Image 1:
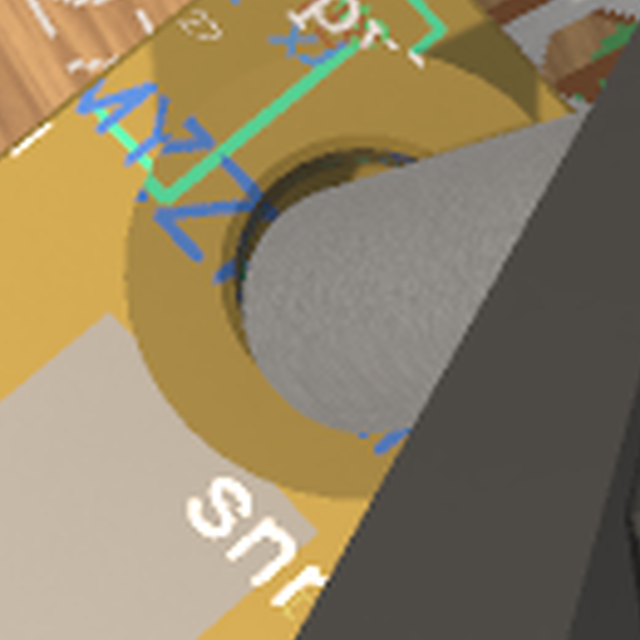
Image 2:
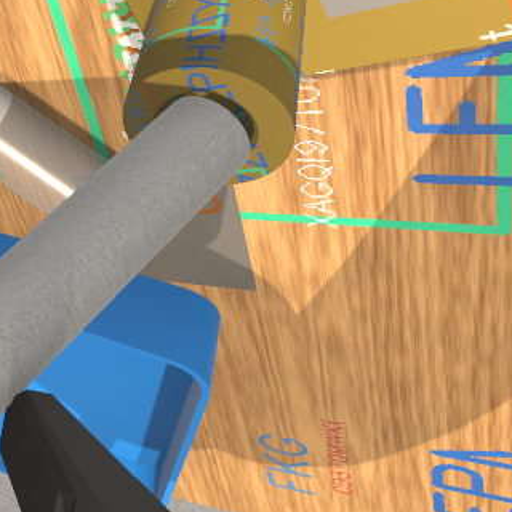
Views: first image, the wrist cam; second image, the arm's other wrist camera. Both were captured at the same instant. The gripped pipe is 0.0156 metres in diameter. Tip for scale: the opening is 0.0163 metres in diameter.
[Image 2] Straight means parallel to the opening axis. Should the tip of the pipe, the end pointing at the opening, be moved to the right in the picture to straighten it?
No
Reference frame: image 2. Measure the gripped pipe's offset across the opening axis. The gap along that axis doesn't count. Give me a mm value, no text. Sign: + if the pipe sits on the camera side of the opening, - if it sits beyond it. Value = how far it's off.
2.2
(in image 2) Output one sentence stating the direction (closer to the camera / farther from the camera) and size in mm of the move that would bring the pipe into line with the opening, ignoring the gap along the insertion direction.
Move it 2.2 mm farther from the camera.
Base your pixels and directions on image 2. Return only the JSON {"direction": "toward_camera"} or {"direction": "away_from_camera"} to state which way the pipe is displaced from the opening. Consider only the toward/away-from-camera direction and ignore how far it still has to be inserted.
{"direction": "toward_camera"}
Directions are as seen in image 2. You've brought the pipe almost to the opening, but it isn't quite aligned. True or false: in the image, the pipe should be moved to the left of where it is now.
True
